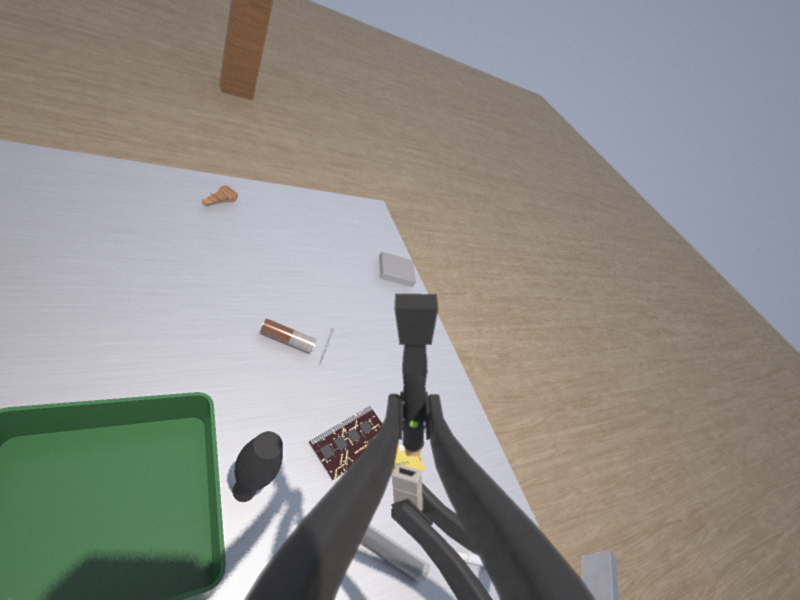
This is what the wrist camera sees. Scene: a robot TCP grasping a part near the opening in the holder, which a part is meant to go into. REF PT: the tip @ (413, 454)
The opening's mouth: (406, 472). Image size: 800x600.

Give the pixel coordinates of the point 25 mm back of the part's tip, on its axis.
(414, 401)

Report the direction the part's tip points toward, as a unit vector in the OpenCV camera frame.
[0.00, 0.86, 0.51]

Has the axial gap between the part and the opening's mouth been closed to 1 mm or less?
No

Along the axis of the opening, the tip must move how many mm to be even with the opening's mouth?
11.7 mm

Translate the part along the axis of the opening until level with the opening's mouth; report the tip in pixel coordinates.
(413, 476)

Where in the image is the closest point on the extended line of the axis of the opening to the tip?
(405, 450)

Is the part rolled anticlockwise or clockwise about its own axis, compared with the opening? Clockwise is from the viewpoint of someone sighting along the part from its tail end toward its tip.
Anticlockwise

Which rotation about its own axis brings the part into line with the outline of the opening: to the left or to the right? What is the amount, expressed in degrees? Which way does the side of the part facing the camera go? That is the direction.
19.3 deg left

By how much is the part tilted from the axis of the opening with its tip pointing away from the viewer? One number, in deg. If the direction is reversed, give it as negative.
0.9

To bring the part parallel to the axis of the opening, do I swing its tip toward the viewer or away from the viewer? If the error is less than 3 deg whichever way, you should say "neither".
neither

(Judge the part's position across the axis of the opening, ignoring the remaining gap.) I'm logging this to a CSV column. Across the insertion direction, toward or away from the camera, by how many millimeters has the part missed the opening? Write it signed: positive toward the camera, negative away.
1.9

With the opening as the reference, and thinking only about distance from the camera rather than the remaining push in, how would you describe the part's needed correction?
Further from the camera

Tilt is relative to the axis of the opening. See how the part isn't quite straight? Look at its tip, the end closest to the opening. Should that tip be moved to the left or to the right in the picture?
Right

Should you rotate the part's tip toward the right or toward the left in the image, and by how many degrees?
Toward the right, 2.3°

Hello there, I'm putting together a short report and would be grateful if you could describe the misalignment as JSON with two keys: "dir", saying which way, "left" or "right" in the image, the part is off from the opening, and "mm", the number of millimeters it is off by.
{"dir": "right", "mm": 2.6}

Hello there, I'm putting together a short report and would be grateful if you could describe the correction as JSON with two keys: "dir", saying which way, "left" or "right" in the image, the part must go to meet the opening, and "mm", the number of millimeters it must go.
{"dir": "left", "mm": 2.6}
